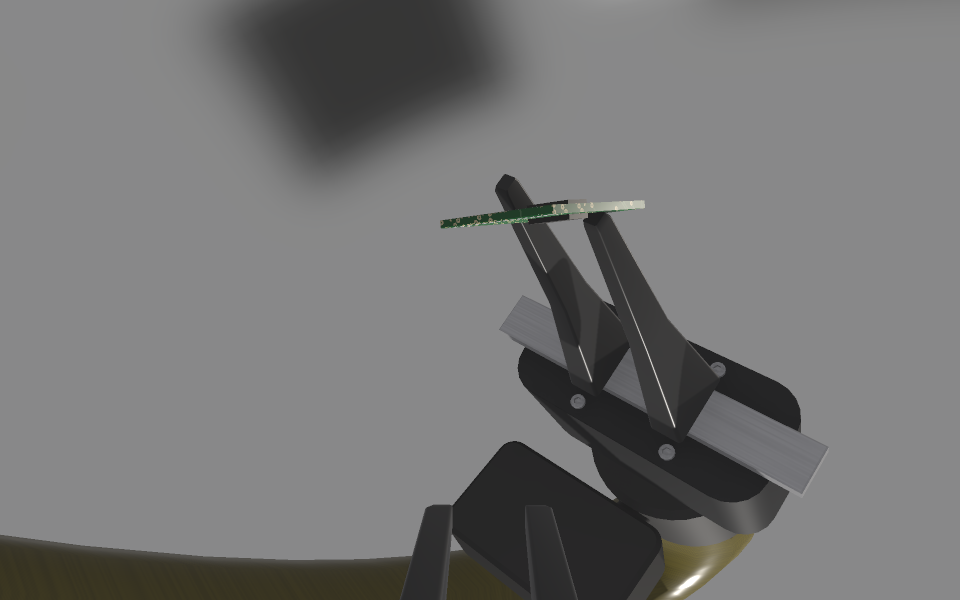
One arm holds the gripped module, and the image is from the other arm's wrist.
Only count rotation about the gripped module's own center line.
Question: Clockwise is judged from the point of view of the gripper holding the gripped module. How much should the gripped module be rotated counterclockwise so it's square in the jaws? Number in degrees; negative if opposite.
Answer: 25
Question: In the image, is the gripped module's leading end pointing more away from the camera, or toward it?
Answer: toward
